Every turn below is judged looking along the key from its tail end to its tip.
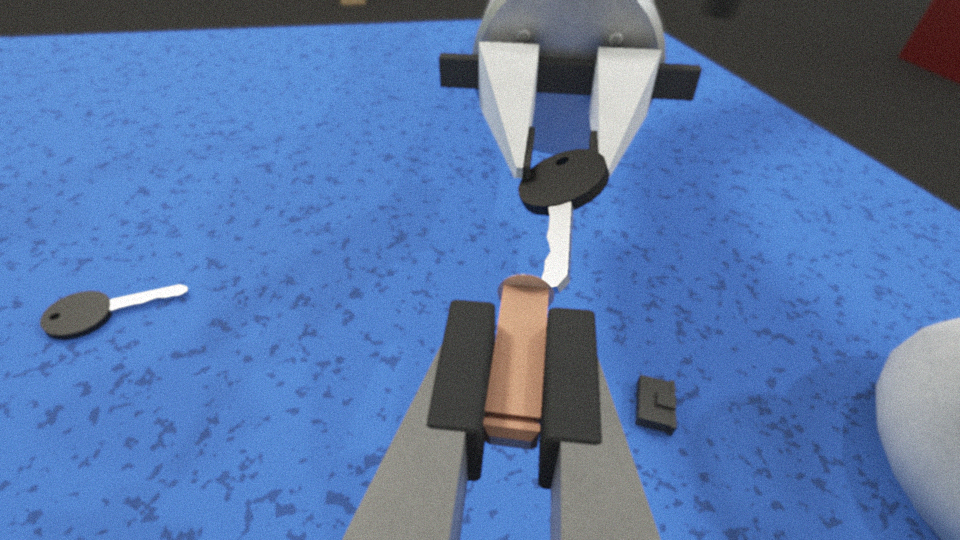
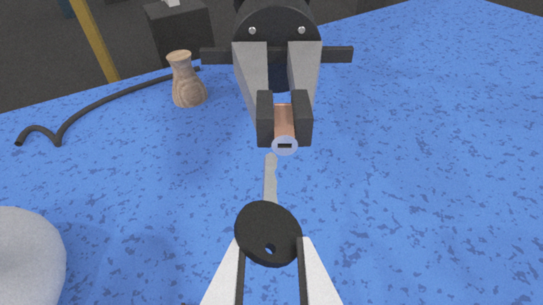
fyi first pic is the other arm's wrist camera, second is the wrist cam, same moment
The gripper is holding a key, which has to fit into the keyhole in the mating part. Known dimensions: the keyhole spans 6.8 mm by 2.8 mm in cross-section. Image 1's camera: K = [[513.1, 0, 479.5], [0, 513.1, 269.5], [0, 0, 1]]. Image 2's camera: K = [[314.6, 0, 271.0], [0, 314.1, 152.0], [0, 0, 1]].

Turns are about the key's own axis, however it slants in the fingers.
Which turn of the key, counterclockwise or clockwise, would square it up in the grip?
Counterclockwise
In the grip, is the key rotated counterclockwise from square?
No
